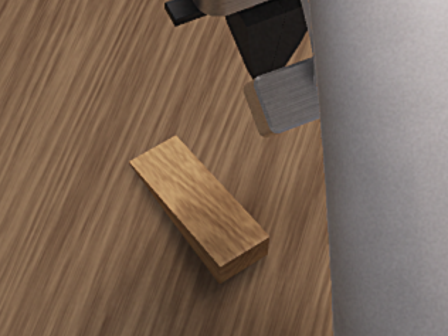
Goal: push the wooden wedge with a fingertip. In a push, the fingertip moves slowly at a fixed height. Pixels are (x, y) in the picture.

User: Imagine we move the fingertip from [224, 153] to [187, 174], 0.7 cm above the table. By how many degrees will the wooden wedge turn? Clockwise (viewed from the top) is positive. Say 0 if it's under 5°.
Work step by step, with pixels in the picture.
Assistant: In the picture, it goes mostly left.
The center of mass is at [209, 217].
The push's line passes above the center of mass.
Pushing left, above the center of mass, turns it counterclockwise.
Answer: -17
